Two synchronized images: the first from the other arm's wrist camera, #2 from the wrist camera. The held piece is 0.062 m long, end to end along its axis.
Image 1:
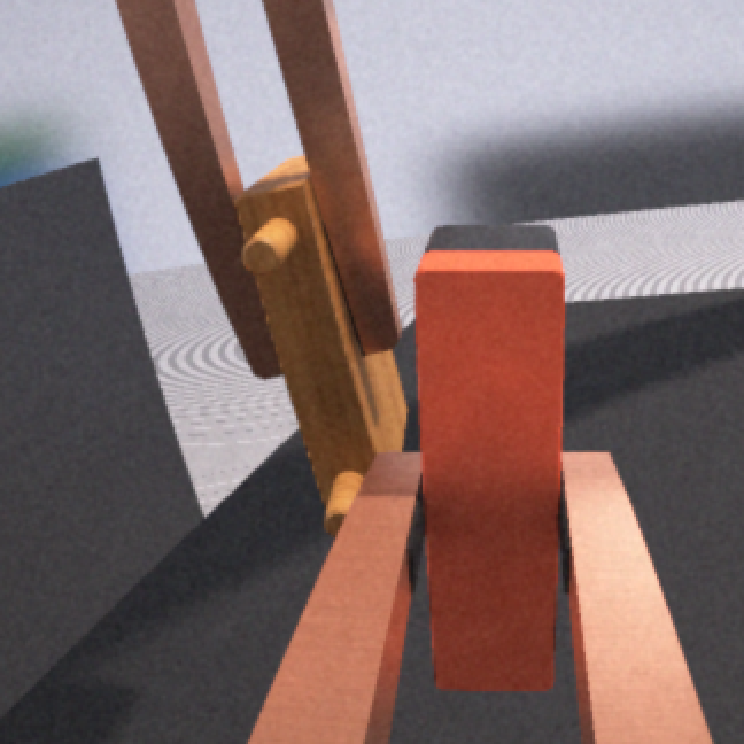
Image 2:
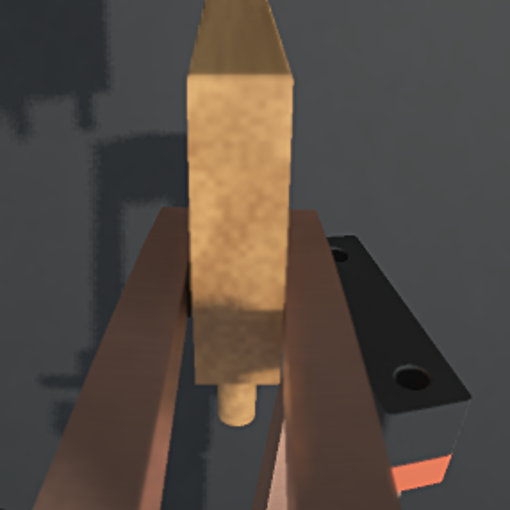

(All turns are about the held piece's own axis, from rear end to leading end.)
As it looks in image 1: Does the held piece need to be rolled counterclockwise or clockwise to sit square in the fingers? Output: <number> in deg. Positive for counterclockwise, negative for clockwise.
2
